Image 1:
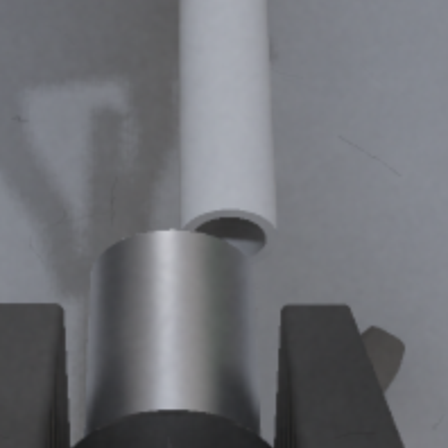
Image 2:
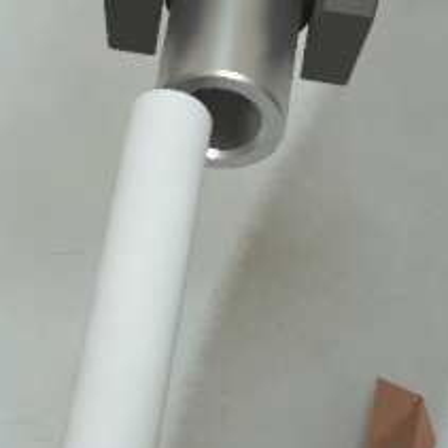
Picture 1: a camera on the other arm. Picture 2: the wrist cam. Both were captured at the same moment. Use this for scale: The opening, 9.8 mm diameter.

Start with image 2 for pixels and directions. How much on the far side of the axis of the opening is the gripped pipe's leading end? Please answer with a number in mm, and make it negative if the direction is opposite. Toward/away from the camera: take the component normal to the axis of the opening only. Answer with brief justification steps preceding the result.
Image 2: leading end at [170, 121], opening at [217, 124]
Image 1: leading end at [228, 239], opening at [173, 276]
Let g be the gap along the axis, d the offset away from image 2's camera, and s the offset to the right in image 2
s ≈ -5.3 mm
In image 2 it looks 0.4 mm out along the axis: 0.74 g + 0.68 d + 0.02 s = 0.4
In image 1 it looks 3.5 mm out along the axis: 0.81 g - 0.58 d - 0.02 s = 3.5
Solving: g = 2.7 mm, d = -2.1 mm
Answer: -2.1
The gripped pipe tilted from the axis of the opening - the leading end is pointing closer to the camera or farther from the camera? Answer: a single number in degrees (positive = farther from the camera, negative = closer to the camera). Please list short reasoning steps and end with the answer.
Leading end at [170, 121]
30 mm back along its center line: [128, 347]
If it were straight, that would be at [128, 348]
The difference has a component of 1.3 px closer to the camera
At about 5.46 px/mm, that's 1.3 / 5.46 = 0.2 mm
Its back end leans asin(0.2 / 30) = 0° that way
Answer: 0
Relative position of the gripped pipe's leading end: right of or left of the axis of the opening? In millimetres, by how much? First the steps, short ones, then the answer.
Leading end at [170, 121], opening at [217, 124]
Gap along the axis ≈ 2.7 mm
Pushed straight in, it lands at [173, 102]
Its miss has a component of 47.1 px left
Scale that way ≈ 8.96 px/mm
Offset = 47.1 / 8.96 = 5.3 mm
Answer: left, 5.3 mm
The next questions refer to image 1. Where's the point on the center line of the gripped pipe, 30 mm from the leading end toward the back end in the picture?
[223, 10]
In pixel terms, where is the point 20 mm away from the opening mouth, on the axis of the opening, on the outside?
[173, 116]
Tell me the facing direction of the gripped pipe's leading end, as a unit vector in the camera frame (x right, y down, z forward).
[0.02, 0.85, -0.53]
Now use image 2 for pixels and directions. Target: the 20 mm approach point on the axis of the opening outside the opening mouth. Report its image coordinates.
[194, 268]
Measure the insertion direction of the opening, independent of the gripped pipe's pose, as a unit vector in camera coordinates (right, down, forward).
[0.14, -0.90, 0.42]
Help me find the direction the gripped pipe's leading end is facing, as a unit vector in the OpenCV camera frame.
[0.15, -0.89, 0.43]
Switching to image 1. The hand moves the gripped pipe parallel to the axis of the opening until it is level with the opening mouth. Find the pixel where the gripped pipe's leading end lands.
[229, 262]
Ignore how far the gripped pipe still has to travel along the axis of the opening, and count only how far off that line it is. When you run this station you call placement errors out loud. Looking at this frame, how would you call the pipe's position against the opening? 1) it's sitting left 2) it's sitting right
2
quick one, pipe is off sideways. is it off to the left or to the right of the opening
to the right
